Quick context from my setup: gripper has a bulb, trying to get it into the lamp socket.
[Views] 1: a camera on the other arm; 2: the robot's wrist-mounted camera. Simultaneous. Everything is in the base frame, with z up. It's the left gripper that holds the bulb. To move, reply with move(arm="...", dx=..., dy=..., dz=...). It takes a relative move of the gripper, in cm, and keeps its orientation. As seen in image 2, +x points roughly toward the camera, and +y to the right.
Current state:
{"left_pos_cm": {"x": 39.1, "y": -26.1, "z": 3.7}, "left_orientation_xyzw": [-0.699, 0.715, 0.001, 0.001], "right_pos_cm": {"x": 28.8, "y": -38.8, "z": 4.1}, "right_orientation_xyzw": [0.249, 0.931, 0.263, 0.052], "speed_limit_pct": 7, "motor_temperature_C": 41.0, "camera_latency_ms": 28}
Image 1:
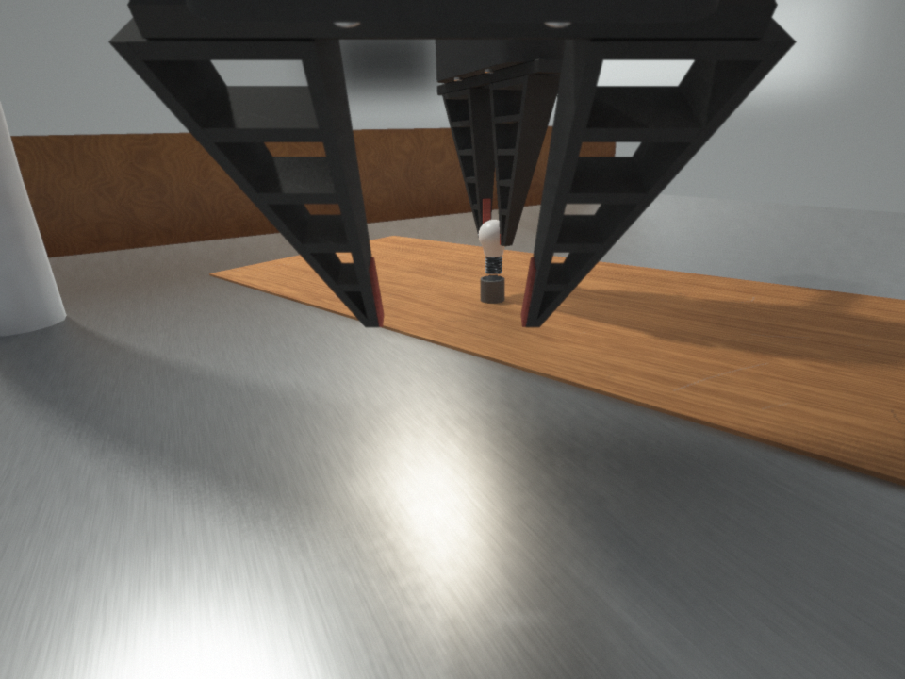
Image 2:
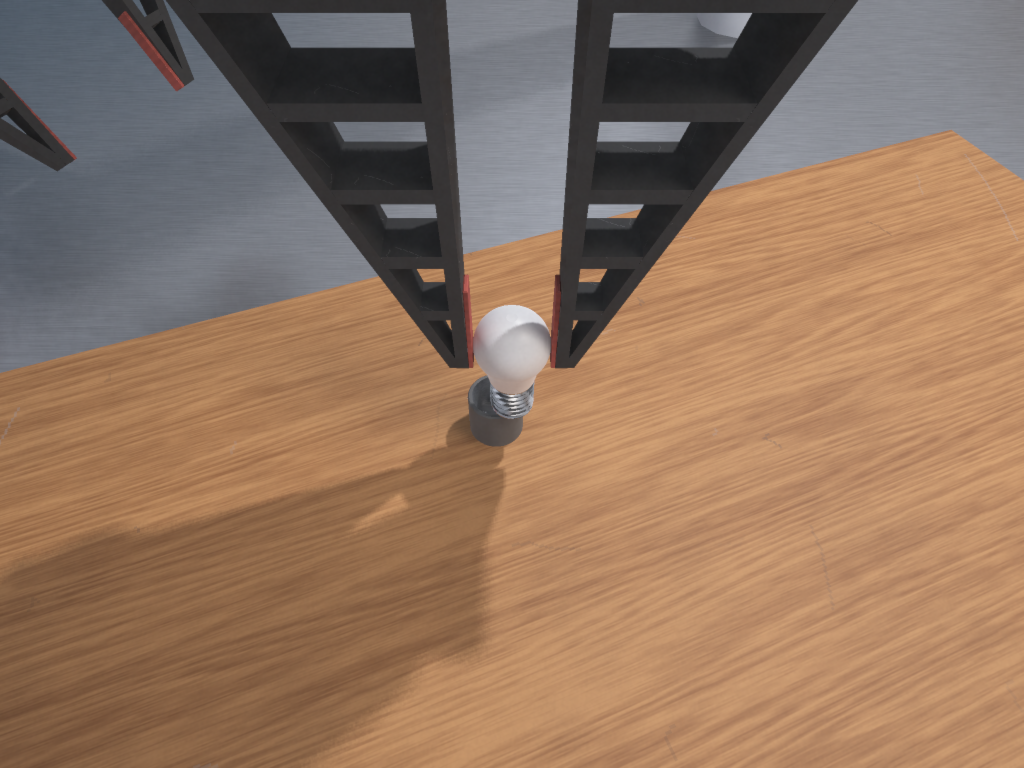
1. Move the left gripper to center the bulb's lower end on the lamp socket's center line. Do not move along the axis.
move(arm="left", dx=-0.4, dy=-0.5, dz=0.0)
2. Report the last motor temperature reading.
41.0 C
